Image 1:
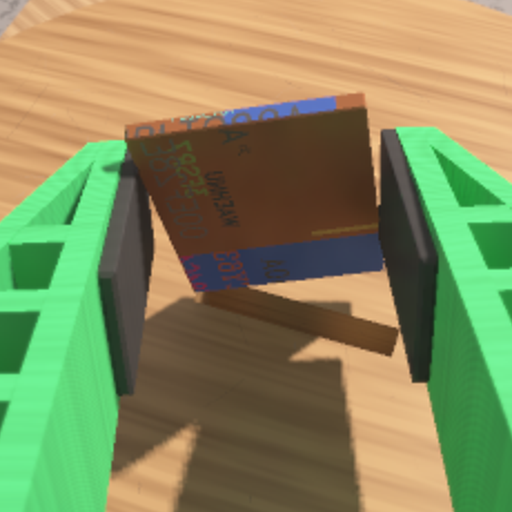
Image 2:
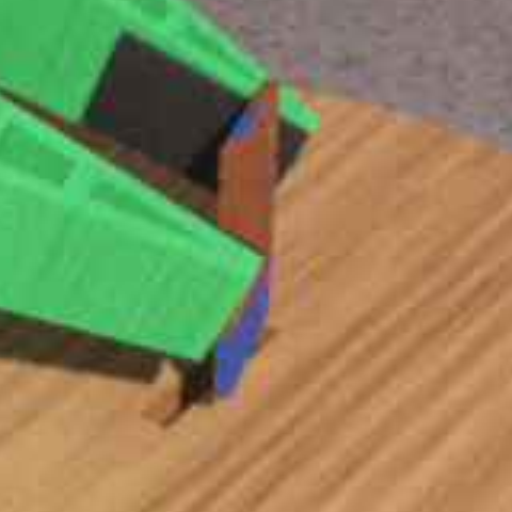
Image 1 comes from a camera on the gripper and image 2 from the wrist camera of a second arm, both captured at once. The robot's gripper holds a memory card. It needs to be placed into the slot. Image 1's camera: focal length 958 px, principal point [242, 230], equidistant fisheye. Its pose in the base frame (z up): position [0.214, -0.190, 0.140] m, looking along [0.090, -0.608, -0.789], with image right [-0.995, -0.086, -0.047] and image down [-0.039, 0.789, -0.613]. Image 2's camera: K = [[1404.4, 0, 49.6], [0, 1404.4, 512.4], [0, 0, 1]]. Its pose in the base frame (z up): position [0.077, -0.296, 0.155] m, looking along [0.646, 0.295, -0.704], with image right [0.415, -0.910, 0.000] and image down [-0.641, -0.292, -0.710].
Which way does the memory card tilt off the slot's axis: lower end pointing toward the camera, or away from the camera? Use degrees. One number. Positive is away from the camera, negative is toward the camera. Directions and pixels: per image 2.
-8
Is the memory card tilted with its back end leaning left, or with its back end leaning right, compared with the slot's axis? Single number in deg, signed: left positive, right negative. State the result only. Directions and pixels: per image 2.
+4
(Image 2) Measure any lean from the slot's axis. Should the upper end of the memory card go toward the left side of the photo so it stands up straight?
No
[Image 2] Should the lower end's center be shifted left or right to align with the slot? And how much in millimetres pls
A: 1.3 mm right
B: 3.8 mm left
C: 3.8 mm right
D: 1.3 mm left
B
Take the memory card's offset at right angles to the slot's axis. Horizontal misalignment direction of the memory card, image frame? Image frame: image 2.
right
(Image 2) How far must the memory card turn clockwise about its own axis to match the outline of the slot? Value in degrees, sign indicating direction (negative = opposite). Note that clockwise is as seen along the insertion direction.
+22
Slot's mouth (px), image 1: [295, 315]
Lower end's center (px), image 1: [288, 275]
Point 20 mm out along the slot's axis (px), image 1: [295, 215]
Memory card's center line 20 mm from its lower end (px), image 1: [262, 184]
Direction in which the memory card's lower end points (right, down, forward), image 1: [0.18, 0.53, 0.83]
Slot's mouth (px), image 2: [211, 371]
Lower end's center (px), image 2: [242, 352]
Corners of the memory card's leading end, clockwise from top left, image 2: [253, 309], [269, 311], [230, 400], [213, 397]
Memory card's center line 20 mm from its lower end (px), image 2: [248, 208]
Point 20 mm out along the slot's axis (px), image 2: [224, 243]
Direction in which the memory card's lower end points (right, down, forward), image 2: [0.04, 0.81, 0.59]
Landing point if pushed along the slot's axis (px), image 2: [240, 373]
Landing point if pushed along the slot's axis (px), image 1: [288, 291]
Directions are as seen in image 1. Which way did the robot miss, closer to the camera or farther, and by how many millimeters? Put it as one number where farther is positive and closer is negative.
+3.7 mm
